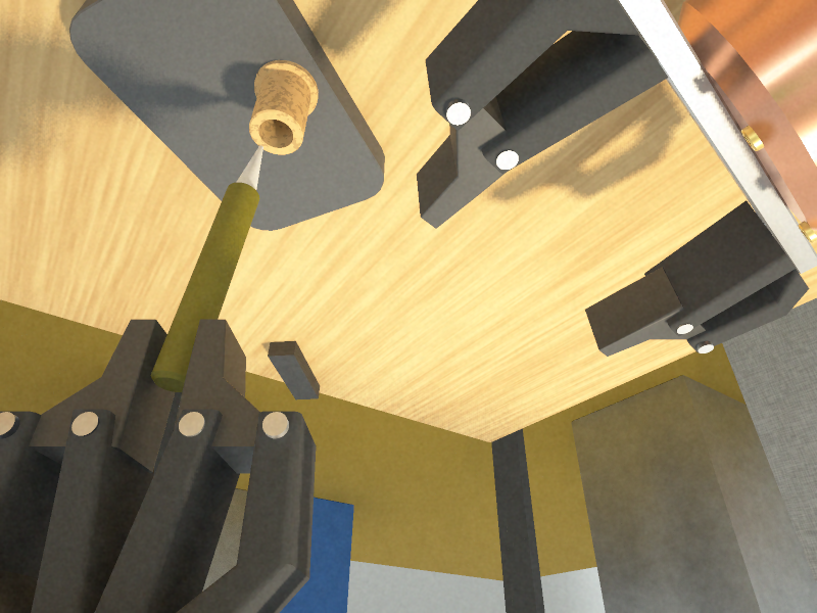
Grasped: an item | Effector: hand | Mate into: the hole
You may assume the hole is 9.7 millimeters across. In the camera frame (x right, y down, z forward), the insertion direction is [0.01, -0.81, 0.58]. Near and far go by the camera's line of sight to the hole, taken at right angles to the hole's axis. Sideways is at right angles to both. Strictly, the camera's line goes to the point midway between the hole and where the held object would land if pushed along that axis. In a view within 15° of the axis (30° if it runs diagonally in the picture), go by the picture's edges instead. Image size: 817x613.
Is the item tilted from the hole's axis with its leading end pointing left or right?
Right
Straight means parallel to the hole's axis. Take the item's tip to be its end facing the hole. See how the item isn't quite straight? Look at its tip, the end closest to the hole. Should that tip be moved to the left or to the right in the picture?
Left
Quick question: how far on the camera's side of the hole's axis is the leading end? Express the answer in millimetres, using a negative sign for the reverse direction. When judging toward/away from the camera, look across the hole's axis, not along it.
-6.1
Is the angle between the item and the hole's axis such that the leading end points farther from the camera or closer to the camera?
Closer
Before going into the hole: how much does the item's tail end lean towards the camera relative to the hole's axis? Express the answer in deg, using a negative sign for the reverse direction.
-2
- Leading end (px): [261, 147]
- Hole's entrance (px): [276, 134]
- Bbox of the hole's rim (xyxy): [258, 119, 293, 148]
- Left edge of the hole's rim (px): [259, 128]
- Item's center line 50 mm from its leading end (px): [210, 282]
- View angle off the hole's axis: 39°
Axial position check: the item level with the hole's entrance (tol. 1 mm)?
Yes
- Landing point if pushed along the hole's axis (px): [261, 146]
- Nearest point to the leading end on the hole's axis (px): [276, 134]
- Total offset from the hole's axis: 6.8 mm
